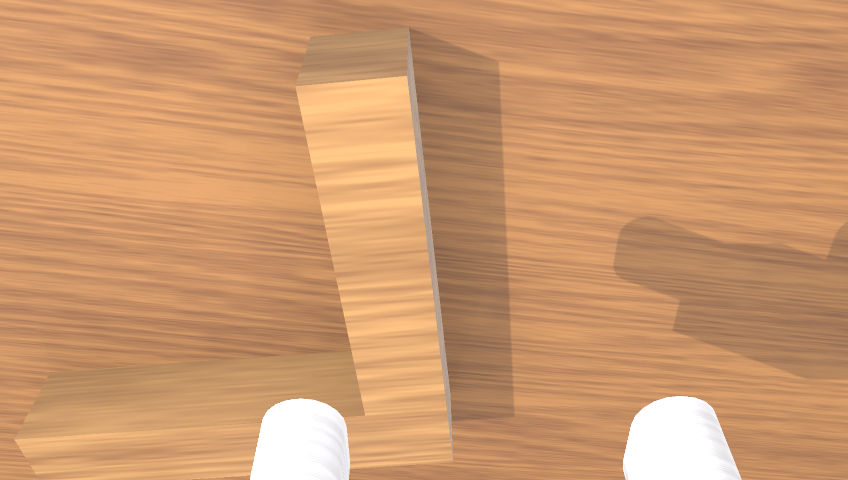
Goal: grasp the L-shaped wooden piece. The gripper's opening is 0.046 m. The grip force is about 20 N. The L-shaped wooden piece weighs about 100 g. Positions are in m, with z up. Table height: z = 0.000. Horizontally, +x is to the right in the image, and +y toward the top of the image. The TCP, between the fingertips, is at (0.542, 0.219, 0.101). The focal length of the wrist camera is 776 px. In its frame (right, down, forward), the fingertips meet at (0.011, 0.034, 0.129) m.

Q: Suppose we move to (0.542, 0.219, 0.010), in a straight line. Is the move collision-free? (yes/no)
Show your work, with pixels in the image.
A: Path of the gripper's tip: (487, 442) to (463, 162)
Height above the table: 0.101 m to 0.010 m
After 0.073 m, a finger hits the L-shaped wooden piece at (349, 164).
Answer: no
